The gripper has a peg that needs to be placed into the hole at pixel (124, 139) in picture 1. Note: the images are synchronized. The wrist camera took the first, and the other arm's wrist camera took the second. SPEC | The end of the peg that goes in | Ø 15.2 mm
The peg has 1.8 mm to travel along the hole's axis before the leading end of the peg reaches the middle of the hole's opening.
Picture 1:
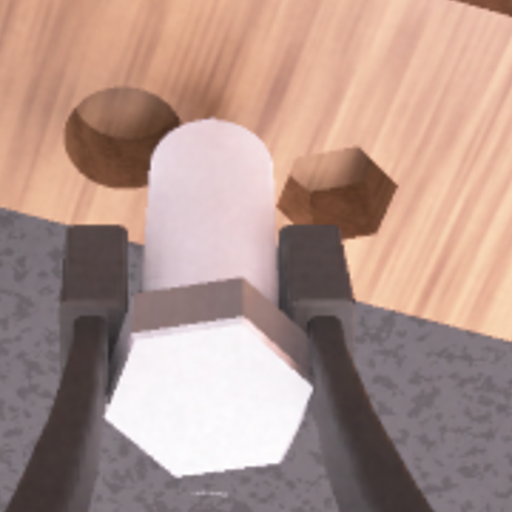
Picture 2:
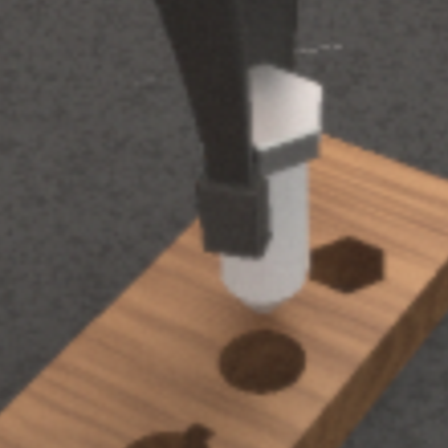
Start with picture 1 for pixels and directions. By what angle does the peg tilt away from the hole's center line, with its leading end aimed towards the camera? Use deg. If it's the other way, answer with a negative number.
2.0

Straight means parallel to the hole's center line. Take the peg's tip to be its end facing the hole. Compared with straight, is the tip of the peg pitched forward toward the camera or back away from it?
The tip is pitched forward toward the camera.

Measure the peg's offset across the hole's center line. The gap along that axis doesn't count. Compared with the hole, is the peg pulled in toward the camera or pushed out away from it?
Pulled in
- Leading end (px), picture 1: (212, 129)
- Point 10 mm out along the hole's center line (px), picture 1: (120, 182)
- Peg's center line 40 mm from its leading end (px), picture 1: (209, 347)
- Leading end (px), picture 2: (264, 307)
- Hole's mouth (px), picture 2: (262, 361)
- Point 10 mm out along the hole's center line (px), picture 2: (259, 321)
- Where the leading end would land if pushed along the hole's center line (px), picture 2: (264, 314)
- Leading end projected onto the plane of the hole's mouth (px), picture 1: (211, 121)

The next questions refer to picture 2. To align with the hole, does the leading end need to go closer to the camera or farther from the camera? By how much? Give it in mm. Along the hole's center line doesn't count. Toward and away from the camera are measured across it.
Closer, 11.8 mm

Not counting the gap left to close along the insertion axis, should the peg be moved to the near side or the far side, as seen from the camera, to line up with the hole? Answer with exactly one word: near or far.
near
